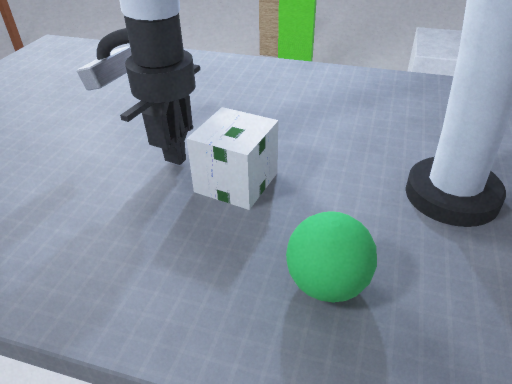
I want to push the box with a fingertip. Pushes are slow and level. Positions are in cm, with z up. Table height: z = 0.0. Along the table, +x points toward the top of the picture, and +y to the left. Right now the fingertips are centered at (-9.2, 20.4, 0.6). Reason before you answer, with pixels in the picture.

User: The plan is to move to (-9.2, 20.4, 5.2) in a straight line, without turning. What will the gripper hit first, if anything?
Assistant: Path of the gripper's tip: (175, 160) to (169, 124)
Height above the table: 0.6 cm to 5.2 cm
Nothing is in the way.
Answer: Nothing
